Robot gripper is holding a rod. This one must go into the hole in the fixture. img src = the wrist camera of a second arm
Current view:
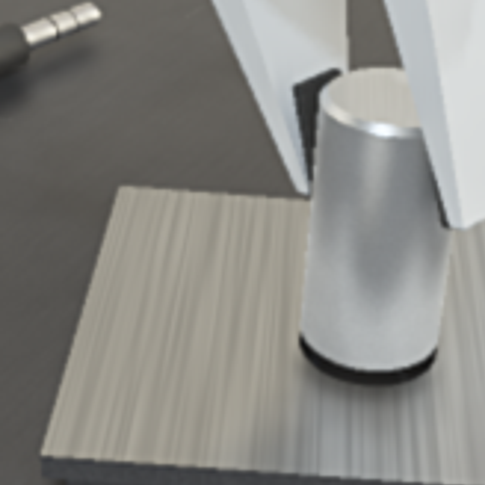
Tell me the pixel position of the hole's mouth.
(367, 344)
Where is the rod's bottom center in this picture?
(368, 334)
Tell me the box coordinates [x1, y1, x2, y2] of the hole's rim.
[299, 306, 436, 386]
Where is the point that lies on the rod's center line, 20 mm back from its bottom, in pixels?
(380, 237)
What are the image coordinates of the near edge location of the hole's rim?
(363, 385)
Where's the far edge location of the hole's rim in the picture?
(372, 307)
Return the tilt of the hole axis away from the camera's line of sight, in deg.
56°
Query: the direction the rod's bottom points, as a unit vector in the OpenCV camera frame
[-0.08, 0.87, 0.49]
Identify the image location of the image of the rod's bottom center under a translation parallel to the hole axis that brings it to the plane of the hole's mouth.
(367, 344)
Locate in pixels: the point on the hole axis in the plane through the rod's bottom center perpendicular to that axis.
(369, 333)
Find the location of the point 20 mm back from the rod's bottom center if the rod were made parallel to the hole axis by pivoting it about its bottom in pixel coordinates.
(380, 236)
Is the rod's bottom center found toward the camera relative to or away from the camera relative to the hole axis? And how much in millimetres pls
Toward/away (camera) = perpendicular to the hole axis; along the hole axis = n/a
toward, 0.1 mm
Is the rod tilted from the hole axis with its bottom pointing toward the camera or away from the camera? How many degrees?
0°
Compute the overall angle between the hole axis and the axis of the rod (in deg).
0°
